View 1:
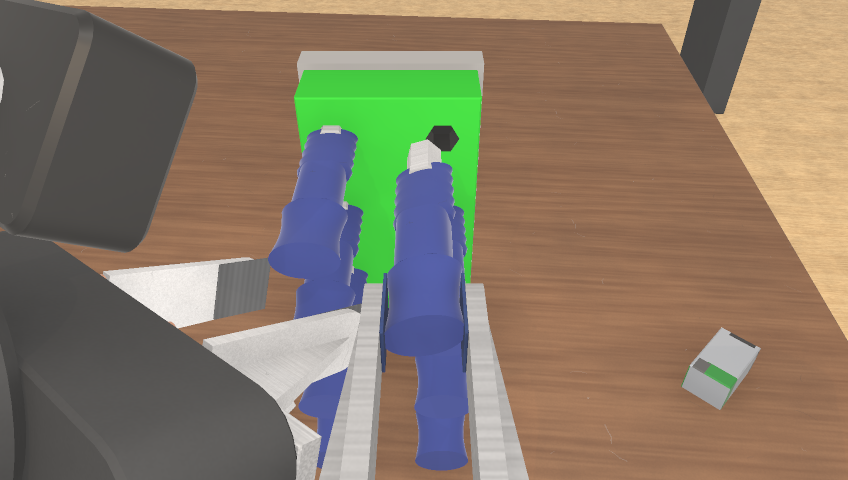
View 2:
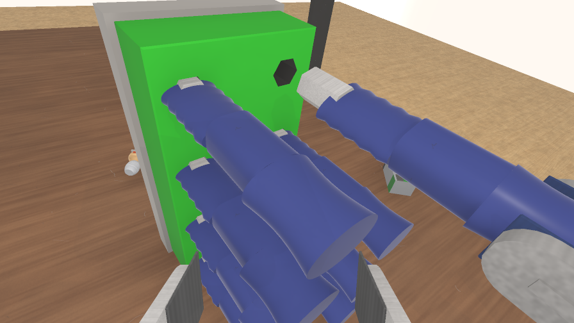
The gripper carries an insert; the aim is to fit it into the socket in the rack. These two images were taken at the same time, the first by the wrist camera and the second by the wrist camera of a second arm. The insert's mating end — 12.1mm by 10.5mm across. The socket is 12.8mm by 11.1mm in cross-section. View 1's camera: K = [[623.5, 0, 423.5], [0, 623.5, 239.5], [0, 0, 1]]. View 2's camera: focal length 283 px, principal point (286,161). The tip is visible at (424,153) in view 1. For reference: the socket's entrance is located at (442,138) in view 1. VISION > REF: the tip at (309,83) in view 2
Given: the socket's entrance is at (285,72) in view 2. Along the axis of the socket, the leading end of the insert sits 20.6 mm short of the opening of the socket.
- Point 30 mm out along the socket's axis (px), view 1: (444,183)
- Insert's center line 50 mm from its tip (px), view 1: (424,245)
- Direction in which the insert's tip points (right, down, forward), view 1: [0.00, -0.63, 0.78]
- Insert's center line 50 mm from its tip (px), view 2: (441,164)
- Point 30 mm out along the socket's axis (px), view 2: (337,105)
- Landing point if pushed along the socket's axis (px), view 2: (273,61)
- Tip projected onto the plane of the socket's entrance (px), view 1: (424,124)

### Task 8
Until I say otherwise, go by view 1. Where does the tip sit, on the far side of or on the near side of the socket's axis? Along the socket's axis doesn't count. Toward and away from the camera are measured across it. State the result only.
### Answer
Near side

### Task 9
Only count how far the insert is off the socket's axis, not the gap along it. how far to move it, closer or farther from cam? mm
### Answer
farther, 6.1 mm

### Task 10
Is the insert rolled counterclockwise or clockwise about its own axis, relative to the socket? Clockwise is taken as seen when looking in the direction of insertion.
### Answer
Counterclockwise

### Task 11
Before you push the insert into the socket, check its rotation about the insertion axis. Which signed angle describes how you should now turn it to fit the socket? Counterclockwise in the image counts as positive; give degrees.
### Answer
-17°
